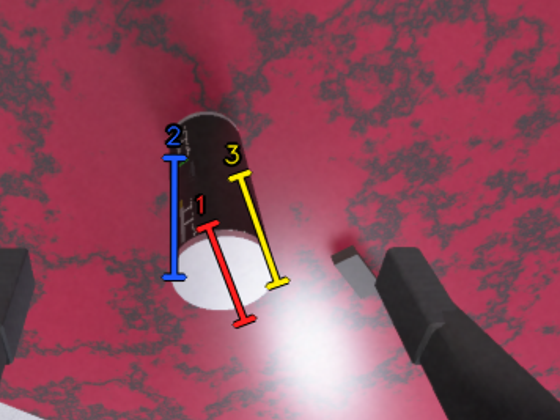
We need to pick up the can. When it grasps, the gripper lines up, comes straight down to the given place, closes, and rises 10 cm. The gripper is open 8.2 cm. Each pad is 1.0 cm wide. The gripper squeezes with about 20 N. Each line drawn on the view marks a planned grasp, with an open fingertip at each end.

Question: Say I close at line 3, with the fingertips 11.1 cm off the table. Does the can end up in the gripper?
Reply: No
